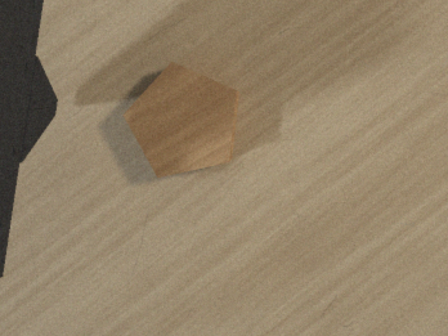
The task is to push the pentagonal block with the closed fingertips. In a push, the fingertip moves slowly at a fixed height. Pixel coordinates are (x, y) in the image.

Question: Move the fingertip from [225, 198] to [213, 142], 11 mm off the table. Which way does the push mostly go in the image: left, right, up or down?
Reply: up

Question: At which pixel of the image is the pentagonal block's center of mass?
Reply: [186, 120]

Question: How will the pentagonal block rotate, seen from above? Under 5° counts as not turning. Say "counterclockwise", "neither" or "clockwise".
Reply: counterclockwise
